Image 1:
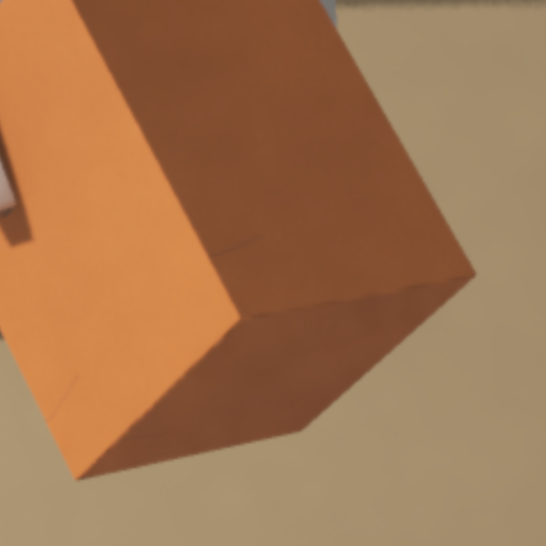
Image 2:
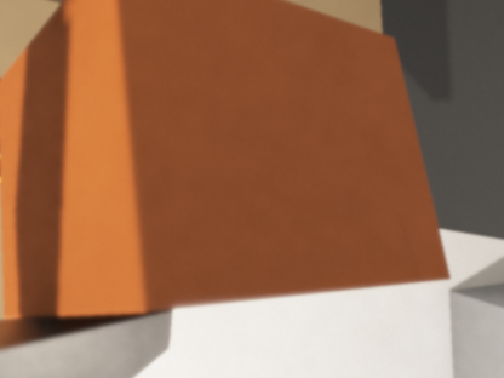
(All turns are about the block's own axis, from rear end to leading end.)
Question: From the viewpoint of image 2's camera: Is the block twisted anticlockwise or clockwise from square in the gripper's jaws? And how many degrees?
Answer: Anticlockwise, 17 deg
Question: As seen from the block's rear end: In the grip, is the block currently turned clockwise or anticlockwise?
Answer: Anticlockwise
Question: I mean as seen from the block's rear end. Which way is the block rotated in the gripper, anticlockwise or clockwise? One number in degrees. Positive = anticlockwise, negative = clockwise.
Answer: 17
